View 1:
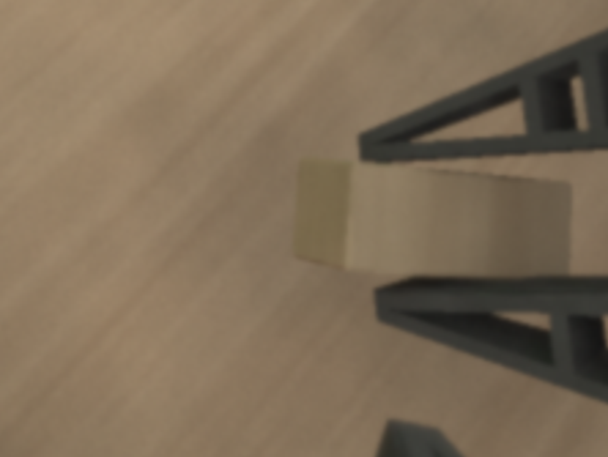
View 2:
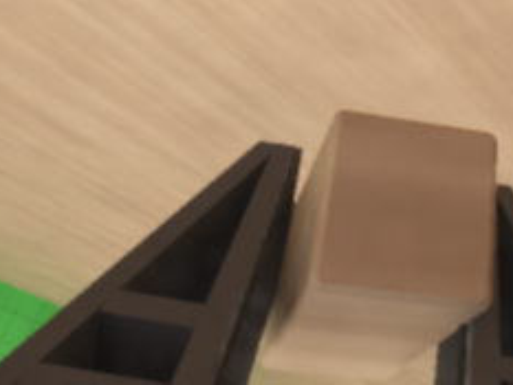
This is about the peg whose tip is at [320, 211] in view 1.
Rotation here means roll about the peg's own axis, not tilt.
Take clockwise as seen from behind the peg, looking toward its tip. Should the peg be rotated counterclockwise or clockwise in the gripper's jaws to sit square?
clockwise
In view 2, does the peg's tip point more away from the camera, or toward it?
away
